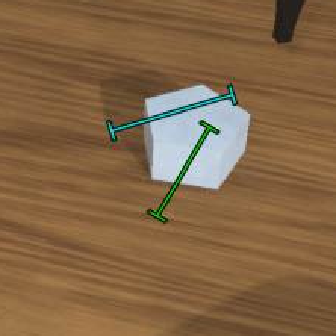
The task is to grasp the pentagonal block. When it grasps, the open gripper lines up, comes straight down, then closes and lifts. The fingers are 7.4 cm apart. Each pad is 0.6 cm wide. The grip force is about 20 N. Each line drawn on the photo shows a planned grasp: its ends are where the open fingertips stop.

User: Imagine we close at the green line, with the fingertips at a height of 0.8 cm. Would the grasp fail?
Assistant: Yes
